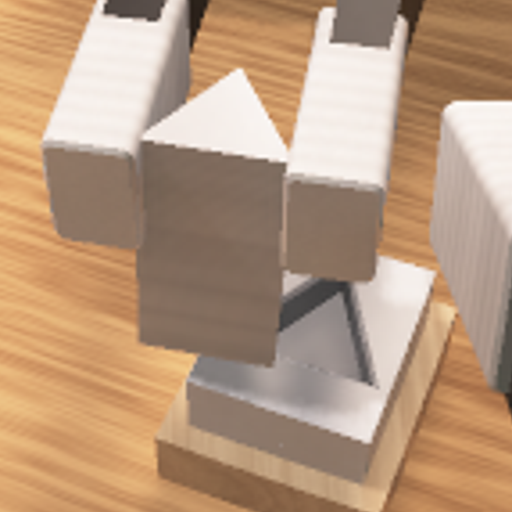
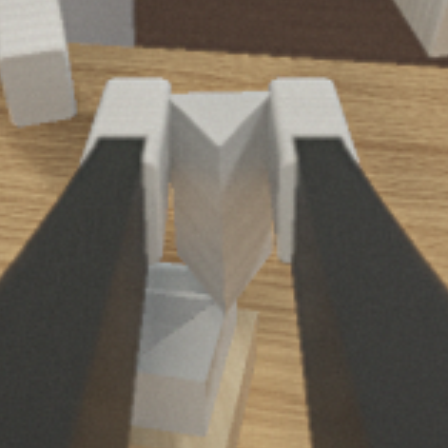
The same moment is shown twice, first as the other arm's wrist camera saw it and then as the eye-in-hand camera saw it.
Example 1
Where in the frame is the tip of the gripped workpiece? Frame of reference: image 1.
x=213, y=326

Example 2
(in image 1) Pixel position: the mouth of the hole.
x=315, y=325

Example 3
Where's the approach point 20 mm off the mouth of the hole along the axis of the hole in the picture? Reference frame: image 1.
x=322, y=218

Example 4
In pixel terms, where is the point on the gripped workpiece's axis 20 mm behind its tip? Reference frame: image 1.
x=220, y=199

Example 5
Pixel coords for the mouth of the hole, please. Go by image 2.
x=152, y=311

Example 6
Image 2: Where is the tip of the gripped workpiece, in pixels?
x=224, y=272

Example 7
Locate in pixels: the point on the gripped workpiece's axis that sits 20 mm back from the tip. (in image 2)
x=221, y=169

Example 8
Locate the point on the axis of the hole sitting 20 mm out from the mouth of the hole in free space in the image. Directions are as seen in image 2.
x=148, y=200

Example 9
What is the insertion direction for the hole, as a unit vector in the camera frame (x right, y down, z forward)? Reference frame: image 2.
[0.00, 0.92, 0.38]

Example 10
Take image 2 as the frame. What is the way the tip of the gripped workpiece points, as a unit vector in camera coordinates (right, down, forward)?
[0.03, 0.87, 0.49]

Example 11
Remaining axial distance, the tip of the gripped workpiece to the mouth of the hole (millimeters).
3.8 mm

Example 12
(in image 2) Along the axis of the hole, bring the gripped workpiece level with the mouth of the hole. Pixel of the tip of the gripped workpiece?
x=224, y=291

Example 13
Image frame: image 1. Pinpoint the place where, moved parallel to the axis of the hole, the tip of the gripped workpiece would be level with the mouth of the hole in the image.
x=214, y=345

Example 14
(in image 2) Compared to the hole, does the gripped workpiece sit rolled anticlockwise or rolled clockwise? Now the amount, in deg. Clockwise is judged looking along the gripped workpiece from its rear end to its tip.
11° anticlockwise

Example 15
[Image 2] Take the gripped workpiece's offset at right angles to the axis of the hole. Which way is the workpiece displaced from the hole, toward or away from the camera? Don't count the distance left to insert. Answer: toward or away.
away

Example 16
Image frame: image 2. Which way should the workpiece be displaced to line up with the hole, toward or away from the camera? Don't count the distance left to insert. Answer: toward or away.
toward

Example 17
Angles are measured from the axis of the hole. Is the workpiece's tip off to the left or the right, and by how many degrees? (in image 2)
The right, 2°

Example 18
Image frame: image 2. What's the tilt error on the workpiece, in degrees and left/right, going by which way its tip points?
2° right

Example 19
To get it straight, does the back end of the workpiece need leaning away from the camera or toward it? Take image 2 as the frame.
Away from the camera

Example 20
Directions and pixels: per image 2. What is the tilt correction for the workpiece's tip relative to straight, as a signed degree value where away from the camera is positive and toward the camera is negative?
-7°
